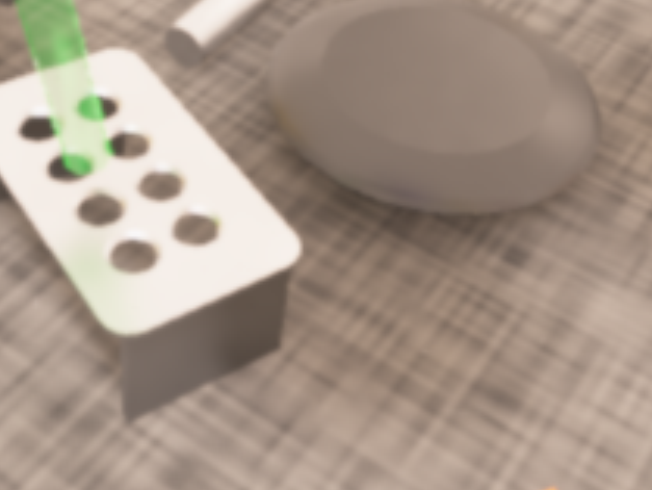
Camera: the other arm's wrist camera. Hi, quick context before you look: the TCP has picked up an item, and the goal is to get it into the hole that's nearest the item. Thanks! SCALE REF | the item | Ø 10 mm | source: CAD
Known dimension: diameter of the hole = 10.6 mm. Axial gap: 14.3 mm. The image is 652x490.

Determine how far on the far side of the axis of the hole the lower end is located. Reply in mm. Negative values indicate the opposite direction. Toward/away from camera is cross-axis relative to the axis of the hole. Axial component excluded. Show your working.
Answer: Lower end at [88, 158], hole at [99, 207]
Gap along the axis ≈ 14.3 mm
Pushed straight in, it lands at [90, 203]
Its miss has a component of 4.1 px away from the camera
Scale that way ≈ 3.15 px/mm
Offset = 4.1 / 3.15 = 1.3 mm
So: 1.3
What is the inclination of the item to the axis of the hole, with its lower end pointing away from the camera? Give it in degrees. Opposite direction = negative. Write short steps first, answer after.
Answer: Lower end at [88, 158]
30 mm back along its center line: [64, 70]
If it were straight, that would be at [83, 50]
The difference has a component of 17.0 px towards the camera
At about 3.14 px/mm, that's 17.0 / 3.14 = 5.4 mm
Its rear end leans asin(5.4 / 30) = 10° that way, so its lower end points away from the camera
So: 10
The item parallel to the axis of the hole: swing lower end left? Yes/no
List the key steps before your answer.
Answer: Lower end at [88, 158]
30 mm back along its center line: [64, 70]
If it were straight, that would be at [83, 50]
The difference has a component of 20.0 px left
At about 5.06 px/mm, that's 20.0 / 5.06 = 4.0 mm
Its rear end leans asin(4.0 / 30) = 8° that way, so its lower end points right
So: Yes
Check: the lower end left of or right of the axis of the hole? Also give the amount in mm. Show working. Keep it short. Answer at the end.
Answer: Lower end at [88, 158], hole at [99, 207]
Gap along the axis ≈ 14.3 mm
Pushed straight in, it lands at [90, 203]
Its miss has a component of 8.9 px left
Scale that way ≈ 4.42 px/mm
Offset = 8.9 / 4.42 = 2.0 mm
So: 2.0 mm left
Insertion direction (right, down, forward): [-0.06, 0.71, 0.70]
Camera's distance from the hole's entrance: 26.0 cm
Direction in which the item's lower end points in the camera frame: [0.05, 0.56, 0.82]
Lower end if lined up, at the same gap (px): [98, 161]
